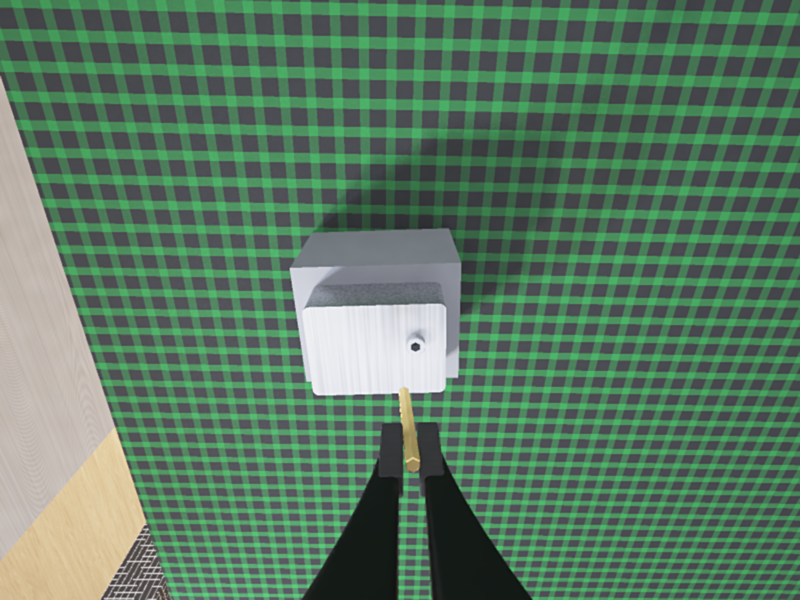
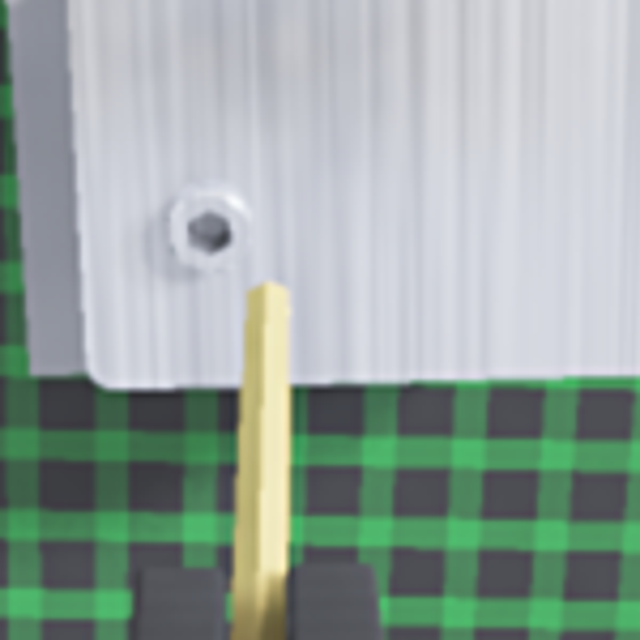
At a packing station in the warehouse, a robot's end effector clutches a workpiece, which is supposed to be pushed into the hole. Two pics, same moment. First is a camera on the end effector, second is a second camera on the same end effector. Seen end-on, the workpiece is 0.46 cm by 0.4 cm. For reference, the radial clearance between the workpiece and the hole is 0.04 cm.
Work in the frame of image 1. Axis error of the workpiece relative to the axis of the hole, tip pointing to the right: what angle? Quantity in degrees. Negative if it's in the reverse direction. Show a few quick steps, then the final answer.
Tip at x=403, y=391
50 mm back along its center line: x=411, y=451
If it were straight, that would be at x=405, y=492
The difference has a component of 7.8 px to the right
At about 3.35 px/mm, that's 7.8 / 3.35 = 2.3 mm
Its rear end leans asin(2.3 / 50) = 3° that way, so its tip points to the left
Final answer: -3

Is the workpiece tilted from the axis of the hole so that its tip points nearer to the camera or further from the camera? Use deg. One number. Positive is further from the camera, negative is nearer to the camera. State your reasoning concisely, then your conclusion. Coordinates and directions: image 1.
If it were straight, the workpiece would be seen about 37° from end-on
It's seen about 20° from end-on
Its rear end leans 37 - 20 = 17° nearer to the camera, so its tip points further from the camera
Final answer: 17

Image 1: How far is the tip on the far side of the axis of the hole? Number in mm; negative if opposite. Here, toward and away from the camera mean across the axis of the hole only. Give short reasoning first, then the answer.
Image 1: tip at x=403, y=391, hole at x=415, y=347
Image 2: tip at x=267, y=298, hole at x=209, y=233
Let g be the gap along the axis, d the offset away from image 1's camera, and s the offset to the right in image 1
s ≈ -5.7 mm
In image 1 it looks 17.5 mm out along the axis: 0.52 g + 0.85 d + 0.02 s = 17.5
In image 2 it looks 5.9 mm out along the axis: 0.35 g - 0.94 d + 0.06 s = 5.9
Solving: g = 27.8 mm, d = 3.7 mm
Final answer: 3.7

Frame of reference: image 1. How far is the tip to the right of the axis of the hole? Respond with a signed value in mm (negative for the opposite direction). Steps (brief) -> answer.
Tip at x=403, y=391, hole at x=415, y=347
Gap along the axis ≈ 27.9 mm
Pushed straight in, it lands at x=403, y=354
Its miss has a component of 12.4 px to the left
Scale that way ≈ 2.17 px/mm
Offset = 12.4 / 2.17 = 5.7 mm
Final answer: -5.7
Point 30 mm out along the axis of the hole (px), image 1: x=417, y=386
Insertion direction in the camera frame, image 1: [0.00, -0.42, 0.91]
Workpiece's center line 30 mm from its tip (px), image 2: x=261, y=538
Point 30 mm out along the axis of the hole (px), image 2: x=207, y=346
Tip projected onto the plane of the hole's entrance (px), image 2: x=261, y=199

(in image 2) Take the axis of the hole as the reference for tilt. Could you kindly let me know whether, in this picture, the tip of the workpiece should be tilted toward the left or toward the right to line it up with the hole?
The tip should be tilted toward the left.

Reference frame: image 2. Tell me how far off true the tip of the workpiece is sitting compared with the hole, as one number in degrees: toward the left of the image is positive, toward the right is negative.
-2°

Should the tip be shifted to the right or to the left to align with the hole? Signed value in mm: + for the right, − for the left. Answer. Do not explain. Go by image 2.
-5.6

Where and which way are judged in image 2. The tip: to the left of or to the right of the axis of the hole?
Right
